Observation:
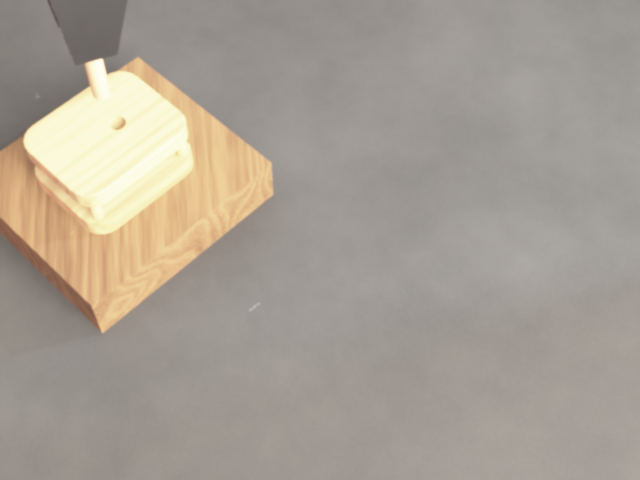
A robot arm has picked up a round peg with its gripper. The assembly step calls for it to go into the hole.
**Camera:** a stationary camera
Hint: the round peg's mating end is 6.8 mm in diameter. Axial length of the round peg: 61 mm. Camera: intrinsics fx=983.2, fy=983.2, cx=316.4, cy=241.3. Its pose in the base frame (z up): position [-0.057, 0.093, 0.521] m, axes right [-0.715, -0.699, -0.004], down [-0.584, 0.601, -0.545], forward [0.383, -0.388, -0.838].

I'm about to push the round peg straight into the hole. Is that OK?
Not yet. Swing the round peg's top 5° farther from the camera, pivoting on its leading end. Move the round peg 2.8 mm right and 2.8 mm farther from the camera. Then push it straight in.

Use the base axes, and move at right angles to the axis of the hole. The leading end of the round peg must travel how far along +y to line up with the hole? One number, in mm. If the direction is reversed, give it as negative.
-3.8

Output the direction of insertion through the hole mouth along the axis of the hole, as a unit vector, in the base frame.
[0.00, 0.00, -1.00]

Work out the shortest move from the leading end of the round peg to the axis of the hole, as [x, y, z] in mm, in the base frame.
[1.2, -3.8, 0.0]
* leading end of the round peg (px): (101, 93)
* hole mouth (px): (117, 122)
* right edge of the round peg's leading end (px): (110, 91)
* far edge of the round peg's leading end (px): (99, 86)
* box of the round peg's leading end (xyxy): [92, 86, 110, 100]
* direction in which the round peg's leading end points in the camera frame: [-0.03, 0.48, 0.87]
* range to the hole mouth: 40.6 cm

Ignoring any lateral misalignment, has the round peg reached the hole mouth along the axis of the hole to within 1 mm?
no
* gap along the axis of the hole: 21.8 mm
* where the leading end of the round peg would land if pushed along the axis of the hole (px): (111, 129)
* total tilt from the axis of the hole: 5°
